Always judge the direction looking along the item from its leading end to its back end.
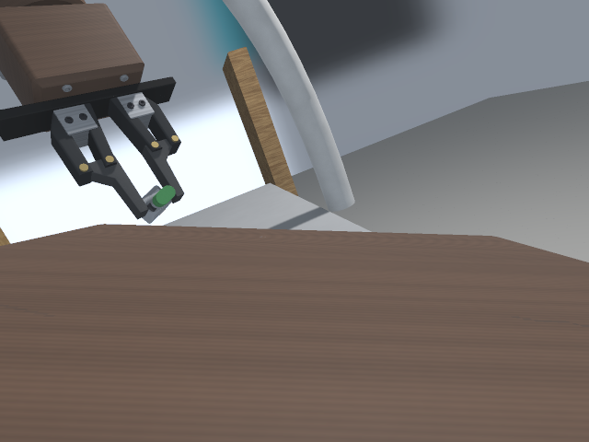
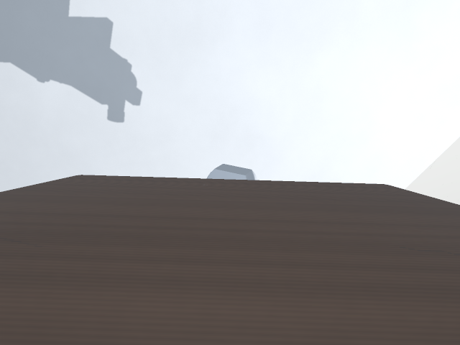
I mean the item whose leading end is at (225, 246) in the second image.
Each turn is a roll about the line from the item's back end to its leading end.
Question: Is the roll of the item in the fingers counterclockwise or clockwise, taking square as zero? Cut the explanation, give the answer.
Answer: counterclockwise
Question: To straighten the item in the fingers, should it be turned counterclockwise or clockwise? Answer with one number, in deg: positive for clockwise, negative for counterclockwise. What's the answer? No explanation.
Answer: 20
